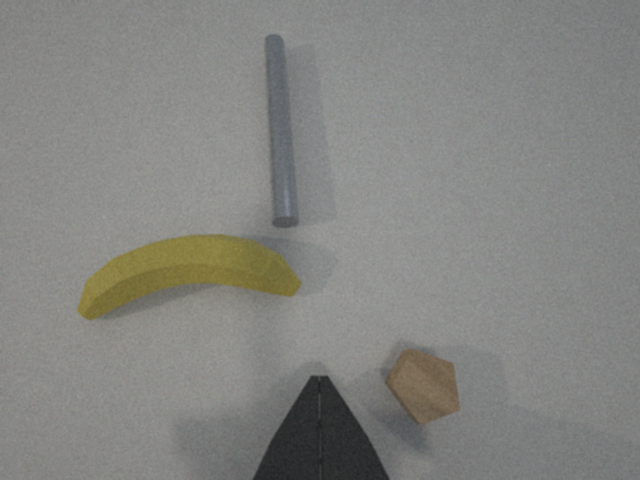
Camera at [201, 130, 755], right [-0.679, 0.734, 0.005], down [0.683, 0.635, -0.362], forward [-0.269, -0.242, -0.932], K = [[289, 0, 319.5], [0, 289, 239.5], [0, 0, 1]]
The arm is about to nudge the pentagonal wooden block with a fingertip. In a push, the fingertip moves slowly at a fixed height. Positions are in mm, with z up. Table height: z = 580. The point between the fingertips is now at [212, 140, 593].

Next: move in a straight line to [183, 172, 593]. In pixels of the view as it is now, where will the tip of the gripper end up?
[403, 385]

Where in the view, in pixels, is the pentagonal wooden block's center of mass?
[421, 383]

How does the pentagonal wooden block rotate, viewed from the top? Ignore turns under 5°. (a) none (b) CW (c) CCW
a

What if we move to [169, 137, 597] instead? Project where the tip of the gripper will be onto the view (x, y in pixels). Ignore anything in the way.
[370, 315]

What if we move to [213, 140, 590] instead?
[317, 385]

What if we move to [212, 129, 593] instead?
[303, 366]
